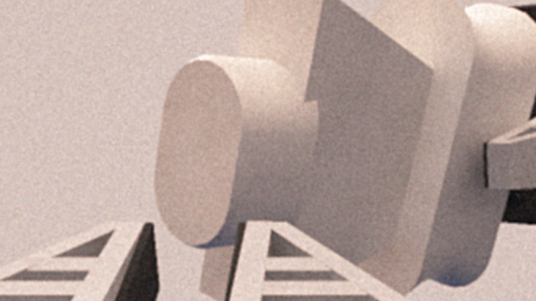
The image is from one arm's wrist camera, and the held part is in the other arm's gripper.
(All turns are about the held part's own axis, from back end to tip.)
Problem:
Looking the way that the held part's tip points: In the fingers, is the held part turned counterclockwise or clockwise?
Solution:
Counterclockwise
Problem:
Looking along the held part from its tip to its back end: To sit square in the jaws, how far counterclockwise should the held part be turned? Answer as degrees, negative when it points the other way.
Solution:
14
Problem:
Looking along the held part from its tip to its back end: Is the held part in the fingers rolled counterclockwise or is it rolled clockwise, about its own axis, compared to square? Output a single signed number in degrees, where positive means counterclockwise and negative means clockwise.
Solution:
-14
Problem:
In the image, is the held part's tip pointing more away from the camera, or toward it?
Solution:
Toward
